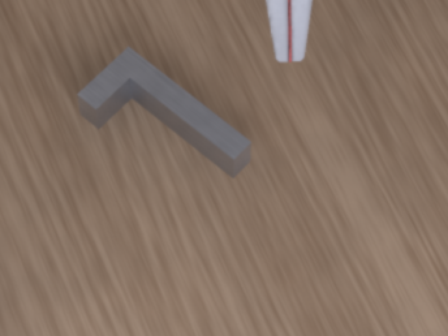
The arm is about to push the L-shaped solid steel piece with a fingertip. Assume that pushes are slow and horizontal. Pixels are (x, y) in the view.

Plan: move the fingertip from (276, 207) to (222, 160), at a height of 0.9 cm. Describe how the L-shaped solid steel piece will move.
It slides along with almost no turn.
